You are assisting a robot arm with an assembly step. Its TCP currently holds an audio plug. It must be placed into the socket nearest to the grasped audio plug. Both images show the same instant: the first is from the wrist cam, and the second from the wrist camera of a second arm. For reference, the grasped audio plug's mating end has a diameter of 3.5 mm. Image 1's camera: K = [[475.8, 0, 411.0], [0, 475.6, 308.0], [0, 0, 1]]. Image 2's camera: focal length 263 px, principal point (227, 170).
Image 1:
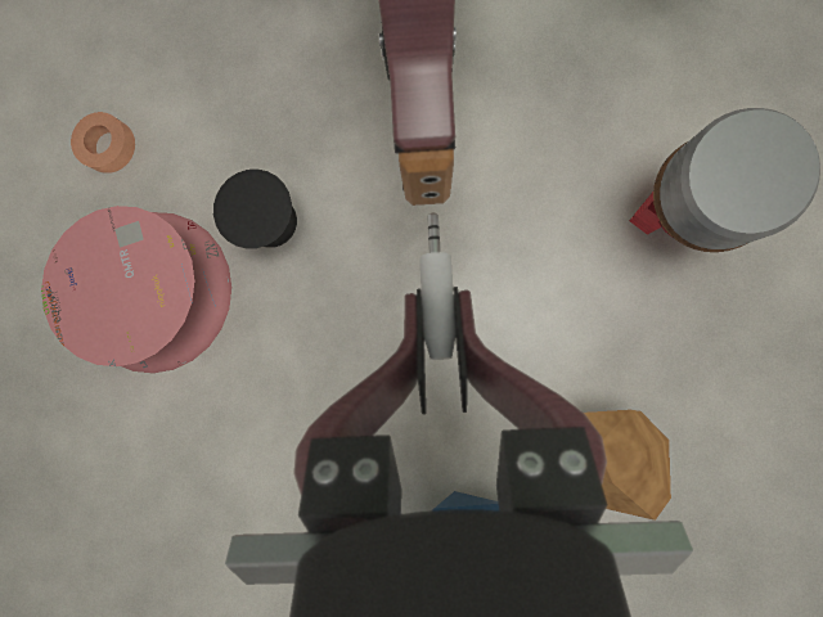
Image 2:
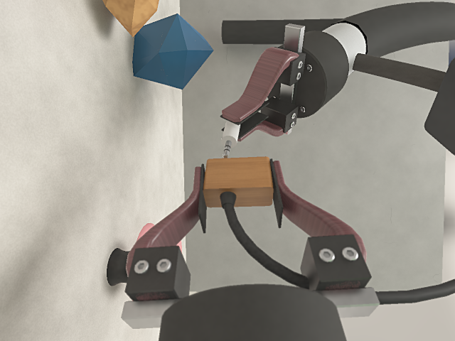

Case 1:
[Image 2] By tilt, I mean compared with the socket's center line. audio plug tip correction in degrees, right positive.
7
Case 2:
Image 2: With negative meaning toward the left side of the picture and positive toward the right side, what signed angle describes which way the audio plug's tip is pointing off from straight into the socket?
-7°
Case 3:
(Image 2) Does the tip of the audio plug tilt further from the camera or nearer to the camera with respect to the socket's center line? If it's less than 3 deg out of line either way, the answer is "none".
none
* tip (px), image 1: (432, 214)
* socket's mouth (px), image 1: (430, 194)
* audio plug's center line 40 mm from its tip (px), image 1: (440, 341)
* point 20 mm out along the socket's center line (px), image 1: (434, 258)
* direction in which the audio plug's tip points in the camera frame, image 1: [-0.05, -0.98, 0.20]
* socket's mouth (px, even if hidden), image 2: (229, 163)
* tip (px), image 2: (225, 157)
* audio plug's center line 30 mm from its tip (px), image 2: (232, 126)
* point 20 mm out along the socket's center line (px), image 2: (230, 141)
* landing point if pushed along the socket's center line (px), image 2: (225, 163)
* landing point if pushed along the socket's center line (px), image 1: (431, 197)
